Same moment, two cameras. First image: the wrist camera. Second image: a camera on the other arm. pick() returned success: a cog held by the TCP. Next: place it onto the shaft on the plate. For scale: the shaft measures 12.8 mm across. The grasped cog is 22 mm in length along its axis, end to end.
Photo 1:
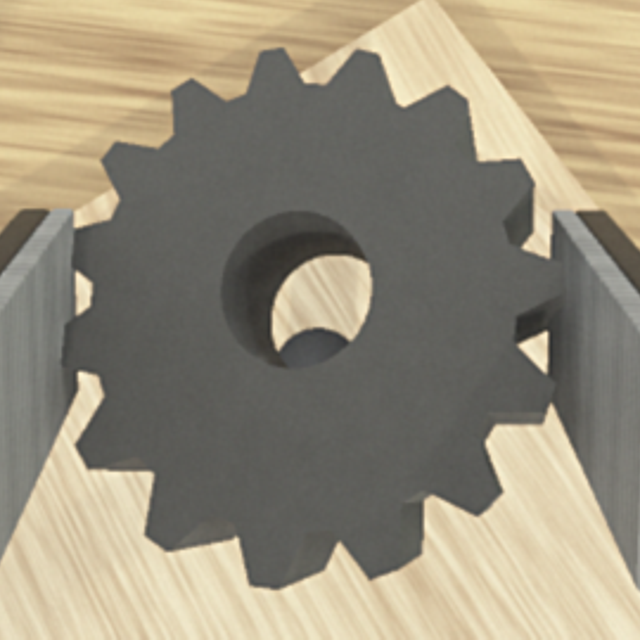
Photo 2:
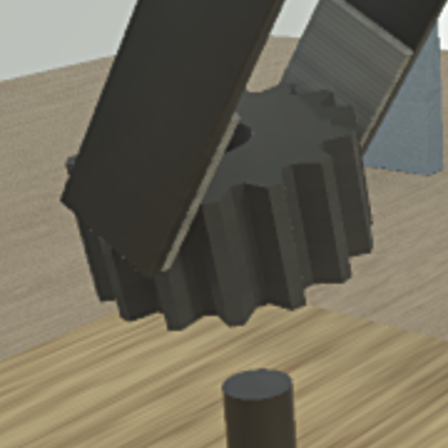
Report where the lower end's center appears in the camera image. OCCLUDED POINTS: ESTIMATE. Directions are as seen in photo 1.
(334, 320)
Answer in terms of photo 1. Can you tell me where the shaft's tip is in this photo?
(318, 376)
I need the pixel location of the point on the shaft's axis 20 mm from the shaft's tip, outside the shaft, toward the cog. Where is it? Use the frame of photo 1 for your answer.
(319, 361)
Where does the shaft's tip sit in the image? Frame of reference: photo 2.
(257, 383)
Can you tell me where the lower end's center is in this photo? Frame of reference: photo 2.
(234, 253)
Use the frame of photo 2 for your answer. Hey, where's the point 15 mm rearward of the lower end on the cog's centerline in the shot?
(217, 177)
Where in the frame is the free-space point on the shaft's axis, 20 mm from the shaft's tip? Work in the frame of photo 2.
(249, 278)
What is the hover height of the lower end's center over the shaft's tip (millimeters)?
23.6 mm
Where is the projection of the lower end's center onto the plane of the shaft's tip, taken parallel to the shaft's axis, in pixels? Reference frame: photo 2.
(244, 375)
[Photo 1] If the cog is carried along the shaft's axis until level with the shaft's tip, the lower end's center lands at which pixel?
(330, 344)
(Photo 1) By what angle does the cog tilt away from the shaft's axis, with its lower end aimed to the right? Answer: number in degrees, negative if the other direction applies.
11.0
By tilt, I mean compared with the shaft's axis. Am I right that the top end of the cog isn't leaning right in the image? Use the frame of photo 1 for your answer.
Yes
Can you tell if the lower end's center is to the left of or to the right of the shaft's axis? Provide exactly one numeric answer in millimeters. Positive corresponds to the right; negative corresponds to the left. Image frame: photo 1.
1.7
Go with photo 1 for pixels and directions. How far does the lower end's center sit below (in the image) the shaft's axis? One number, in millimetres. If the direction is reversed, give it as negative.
-4.2
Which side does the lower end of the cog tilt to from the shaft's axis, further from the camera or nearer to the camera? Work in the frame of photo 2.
further
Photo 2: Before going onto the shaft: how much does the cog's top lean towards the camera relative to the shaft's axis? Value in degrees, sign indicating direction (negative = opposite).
8.6
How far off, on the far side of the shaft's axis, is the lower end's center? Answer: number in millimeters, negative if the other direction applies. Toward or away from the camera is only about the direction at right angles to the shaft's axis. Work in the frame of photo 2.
3.9
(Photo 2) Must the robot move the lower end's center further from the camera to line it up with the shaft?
no
